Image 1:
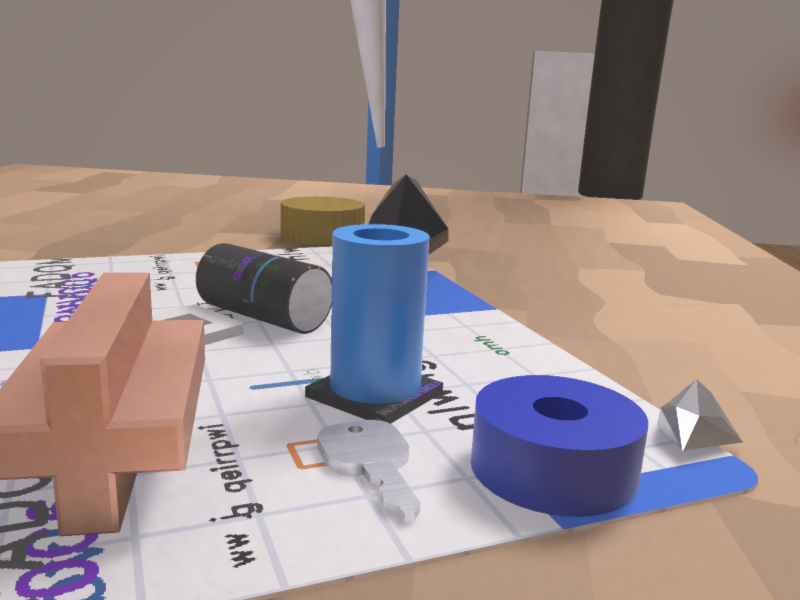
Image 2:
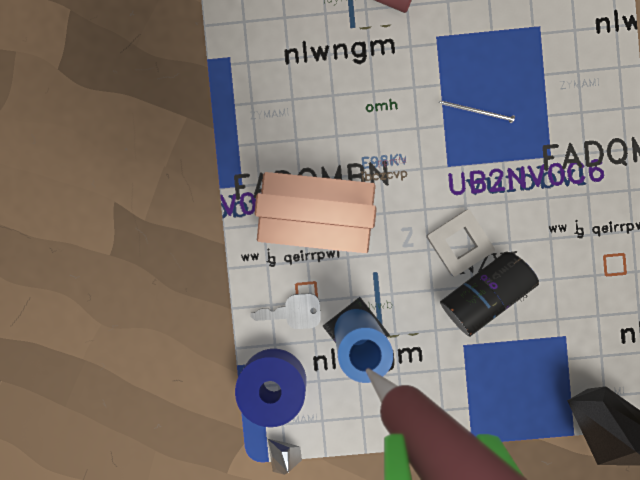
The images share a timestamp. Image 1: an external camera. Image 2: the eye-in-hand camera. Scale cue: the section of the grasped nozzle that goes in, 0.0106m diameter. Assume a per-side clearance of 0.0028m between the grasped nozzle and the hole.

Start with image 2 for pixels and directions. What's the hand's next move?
Tilt the grasped nozzle's back end 8° left and 3° away from the camera, pivoting on its tip. Then push it straight in.
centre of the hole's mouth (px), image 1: (381, 234)
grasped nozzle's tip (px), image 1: (381, 147)
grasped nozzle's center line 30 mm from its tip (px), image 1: (371, 32)
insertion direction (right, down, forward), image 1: [-0.04, 0.95, 0.30]
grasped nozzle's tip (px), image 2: (368, 371)
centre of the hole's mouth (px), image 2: (365, 355)
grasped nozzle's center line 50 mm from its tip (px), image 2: (410, 417)
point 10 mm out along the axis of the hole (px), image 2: (368, 362)
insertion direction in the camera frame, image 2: [0.01, -0.02, 1.00]
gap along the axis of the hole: 24.7 mm
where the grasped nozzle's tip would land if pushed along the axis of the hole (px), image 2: (361, 352)
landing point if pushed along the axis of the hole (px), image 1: (377, 235)

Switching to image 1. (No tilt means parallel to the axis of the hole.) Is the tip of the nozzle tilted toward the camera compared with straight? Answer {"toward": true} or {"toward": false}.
{"toward": true}

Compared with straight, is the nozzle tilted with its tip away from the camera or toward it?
It's tilted with its tip toward the camera.

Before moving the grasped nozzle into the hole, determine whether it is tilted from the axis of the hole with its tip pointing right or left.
right

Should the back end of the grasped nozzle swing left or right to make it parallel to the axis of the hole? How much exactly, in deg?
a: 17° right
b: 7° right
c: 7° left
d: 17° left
b
